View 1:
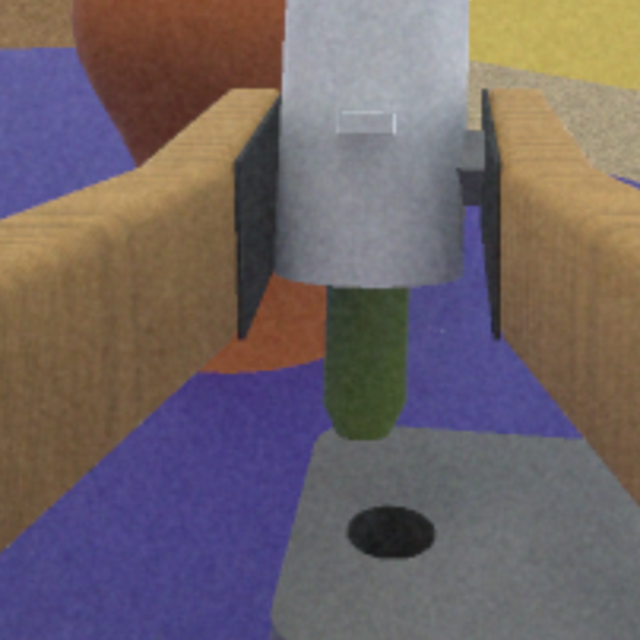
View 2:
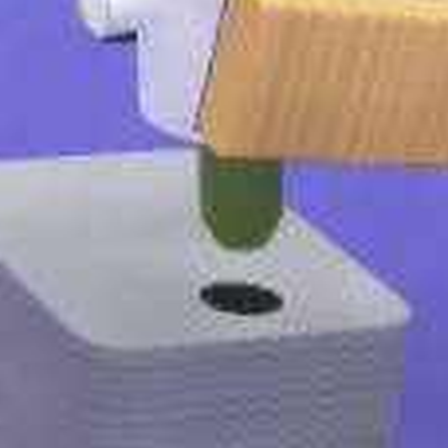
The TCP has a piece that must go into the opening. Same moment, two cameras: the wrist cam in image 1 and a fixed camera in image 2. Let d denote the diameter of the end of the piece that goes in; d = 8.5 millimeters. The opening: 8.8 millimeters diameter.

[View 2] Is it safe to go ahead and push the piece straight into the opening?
No. Swing the piece's upper end 8° right and 7° away from the camera, pivoting on its tip. Shift the piece 1 mm right and 4 mm away from the camera. Then slide it straight in.
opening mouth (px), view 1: [391, 531]
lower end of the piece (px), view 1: [363, 432]
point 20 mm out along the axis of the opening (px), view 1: [405, 330]
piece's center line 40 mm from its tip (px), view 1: [377, 34]
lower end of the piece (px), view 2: [242, 239]
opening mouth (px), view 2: [241, 298]
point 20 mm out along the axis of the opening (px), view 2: [264, 117]
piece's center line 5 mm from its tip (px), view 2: [241, 195]
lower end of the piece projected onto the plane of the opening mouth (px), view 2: [233, 314]
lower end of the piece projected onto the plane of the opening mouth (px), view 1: [357, 513]
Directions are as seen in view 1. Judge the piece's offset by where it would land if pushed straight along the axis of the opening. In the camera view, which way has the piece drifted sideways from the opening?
To the left
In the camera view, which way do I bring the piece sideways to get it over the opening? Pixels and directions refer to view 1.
To the right
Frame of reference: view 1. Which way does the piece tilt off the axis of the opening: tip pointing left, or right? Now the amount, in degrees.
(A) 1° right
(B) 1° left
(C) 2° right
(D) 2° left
C
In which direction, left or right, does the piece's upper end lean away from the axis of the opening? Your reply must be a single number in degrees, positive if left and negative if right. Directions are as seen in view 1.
+2
